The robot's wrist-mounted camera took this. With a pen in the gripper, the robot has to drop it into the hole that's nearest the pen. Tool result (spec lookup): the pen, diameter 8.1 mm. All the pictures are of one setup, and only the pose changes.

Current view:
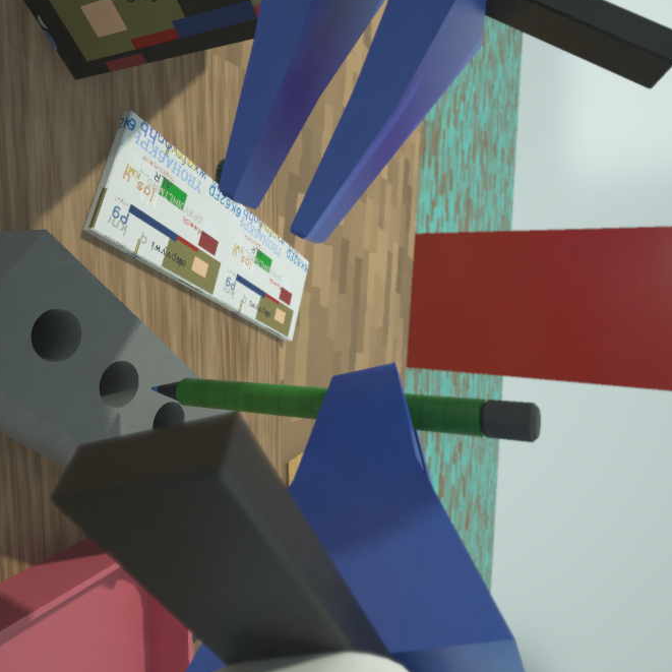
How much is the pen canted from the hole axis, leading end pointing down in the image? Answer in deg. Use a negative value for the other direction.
2.0

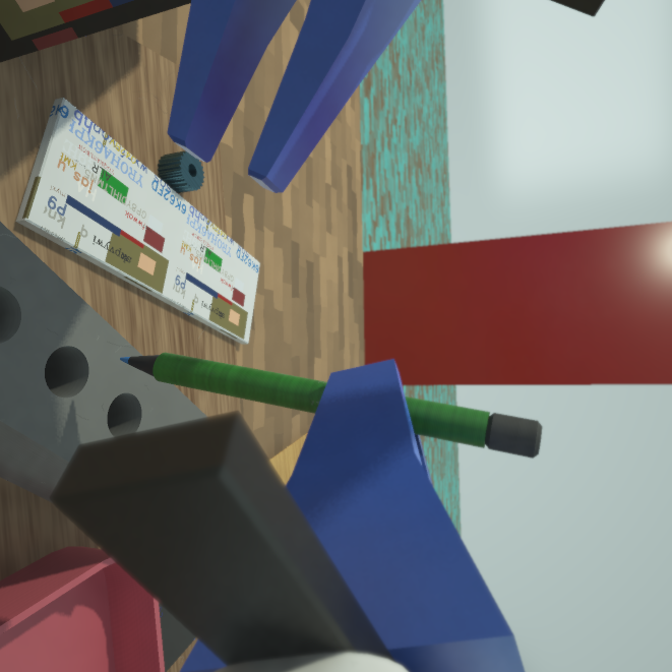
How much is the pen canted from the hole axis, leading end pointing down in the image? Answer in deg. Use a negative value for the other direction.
-10.2
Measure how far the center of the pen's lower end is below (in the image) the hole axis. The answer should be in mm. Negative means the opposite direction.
-3.3

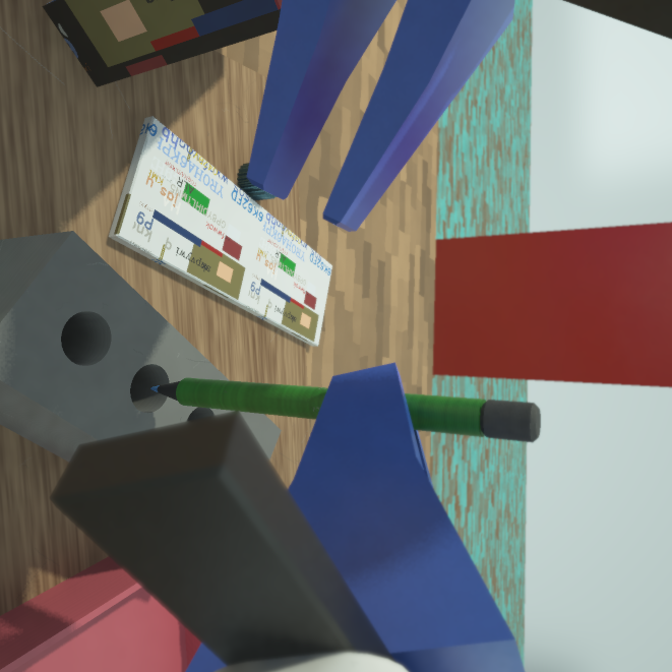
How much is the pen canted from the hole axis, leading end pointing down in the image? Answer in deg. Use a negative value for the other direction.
0.0
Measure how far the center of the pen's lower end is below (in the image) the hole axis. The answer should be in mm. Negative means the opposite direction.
0.0

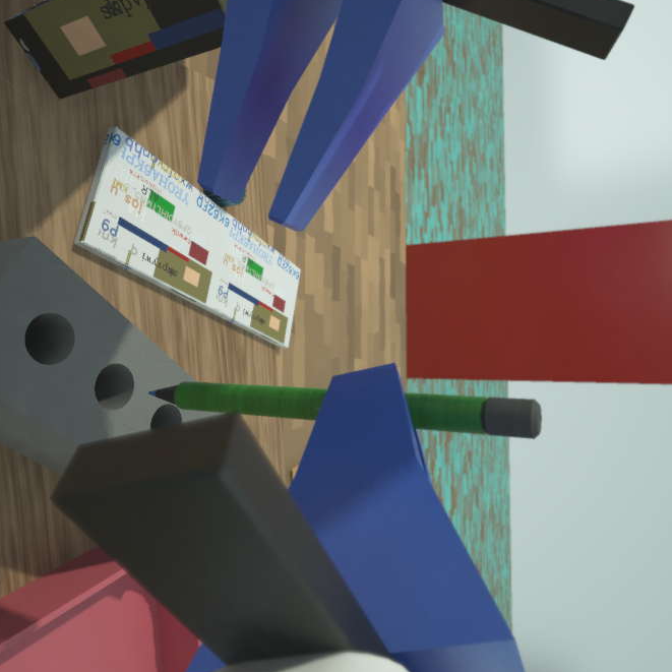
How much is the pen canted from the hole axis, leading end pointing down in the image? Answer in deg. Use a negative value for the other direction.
-0.8
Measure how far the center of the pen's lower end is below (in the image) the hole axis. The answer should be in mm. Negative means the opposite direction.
1.5

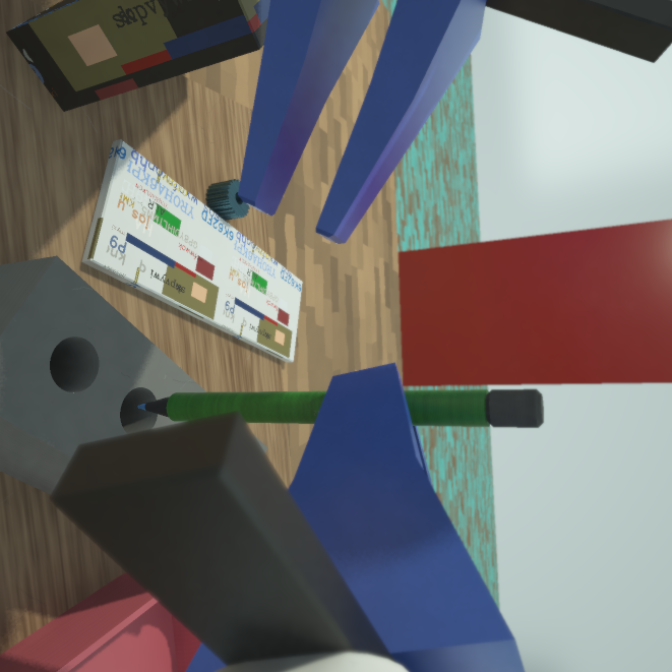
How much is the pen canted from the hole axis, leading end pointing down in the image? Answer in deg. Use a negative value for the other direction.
0.0
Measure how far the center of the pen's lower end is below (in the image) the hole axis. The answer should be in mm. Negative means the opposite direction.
-1.6

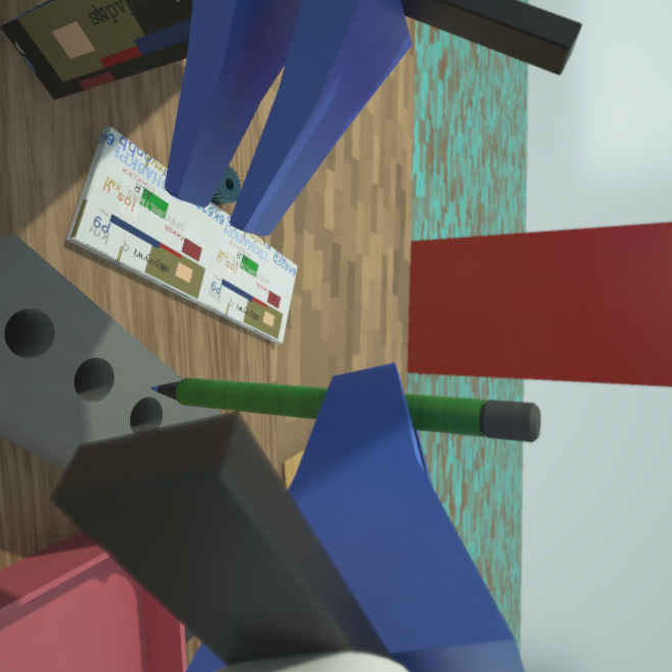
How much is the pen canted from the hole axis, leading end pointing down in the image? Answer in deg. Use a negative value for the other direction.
0.0
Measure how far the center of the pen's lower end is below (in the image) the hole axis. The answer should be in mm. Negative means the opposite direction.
1.2

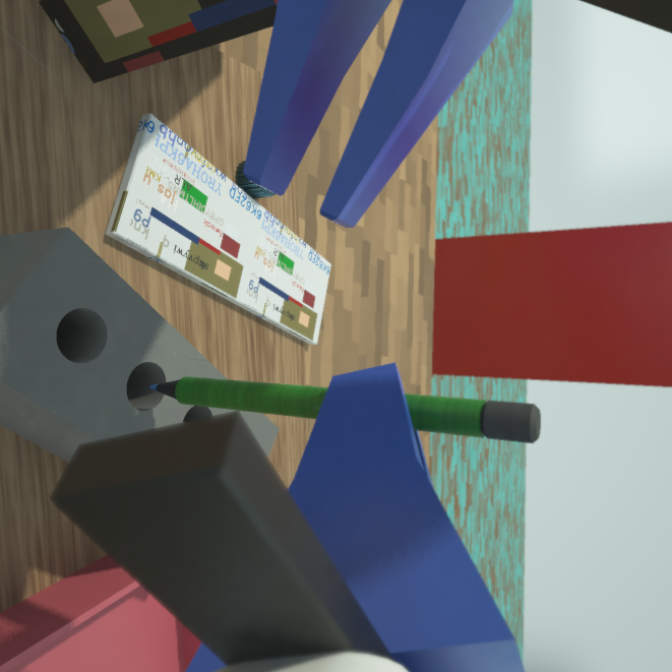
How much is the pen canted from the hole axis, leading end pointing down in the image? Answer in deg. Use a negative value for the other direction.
-0.3
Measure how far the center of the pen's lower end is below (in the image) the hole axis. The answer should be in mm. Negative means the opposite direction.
0.1

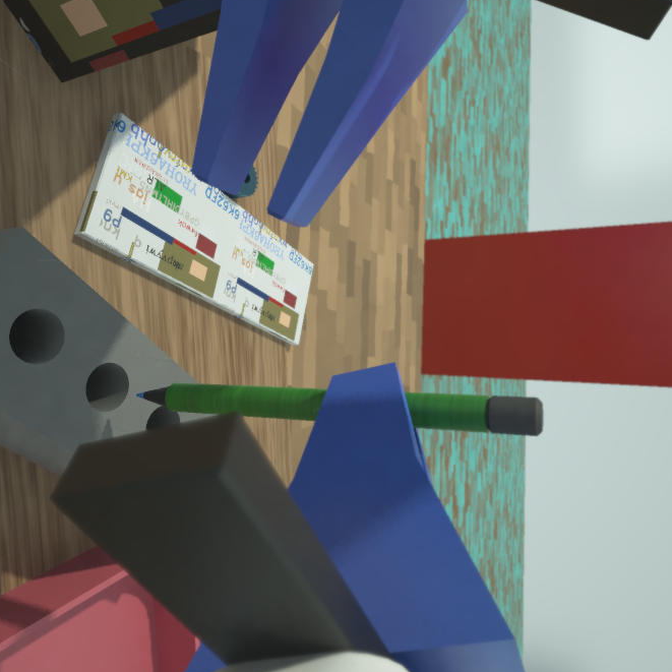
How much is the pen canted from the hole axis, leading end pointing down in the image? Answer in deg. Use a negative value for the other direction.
1.9
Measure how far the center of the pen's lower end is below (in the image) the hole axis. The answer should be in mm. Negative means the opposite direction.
1.5
